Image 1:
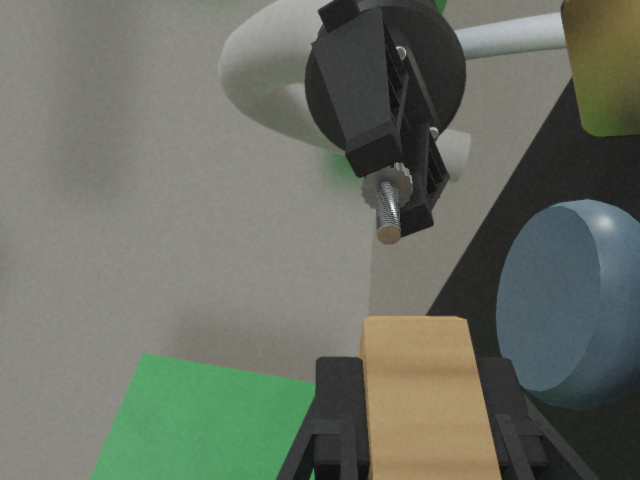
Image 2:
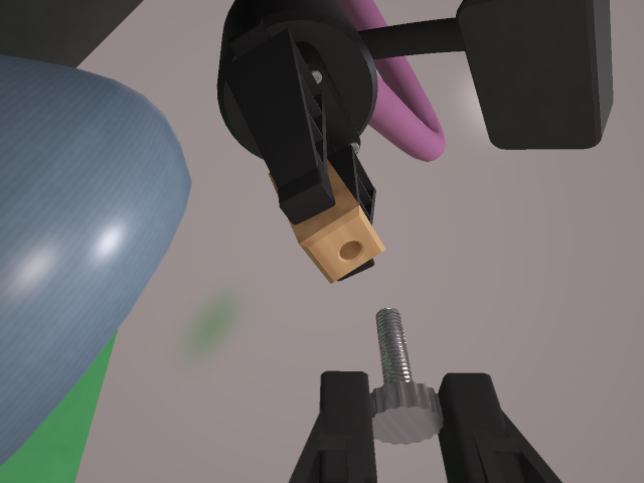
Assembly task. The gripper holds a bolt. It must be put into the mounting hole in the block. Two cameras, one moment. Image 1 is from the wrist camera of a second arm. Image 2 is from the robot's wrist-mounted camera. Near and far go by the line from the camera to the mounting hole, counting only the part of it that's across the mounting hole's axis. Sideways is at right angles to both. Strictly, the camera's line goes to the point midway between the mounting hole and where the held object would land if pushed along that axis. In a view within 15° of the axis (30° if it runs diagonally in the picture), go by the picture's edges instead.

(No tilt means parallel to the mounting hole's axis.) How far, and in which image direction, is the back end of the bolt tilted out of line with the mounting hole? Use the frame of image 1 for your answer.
2° to the right

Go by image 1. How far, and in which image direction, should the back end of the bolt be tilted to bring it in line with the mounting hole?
2° to the left

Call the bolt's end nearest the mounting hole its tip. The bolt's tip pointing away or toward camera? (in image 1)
toward
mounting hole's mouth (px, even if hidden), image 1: (399, 332)
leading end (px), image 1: (388, 235)
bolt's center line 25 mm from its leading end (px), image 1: (386, 184)
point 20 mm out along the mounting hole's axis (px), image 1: (390, 253)
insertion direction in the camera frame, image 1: [-0.01, 0.79, -0.61]
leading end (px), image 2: (388, 315)
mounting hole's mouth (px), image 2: (351, 251)
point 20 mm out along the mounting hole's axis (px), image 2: (379, 300)
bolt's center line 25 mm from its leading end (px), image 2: (403, 417)
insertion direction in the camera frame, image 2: [-0.29, -0.57, 0.77]
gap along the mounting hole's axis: 25.1 mm
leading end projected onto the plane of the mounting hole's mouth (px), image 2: (351, 251)
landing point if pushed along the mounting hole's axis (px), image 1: (399, 332)

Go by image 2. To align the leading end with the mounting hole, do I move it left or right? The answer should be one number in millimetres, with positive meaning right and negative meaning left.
-0.1

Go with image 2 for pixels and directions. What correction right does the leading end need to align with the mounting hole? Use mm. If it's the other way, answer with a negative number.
-0.1
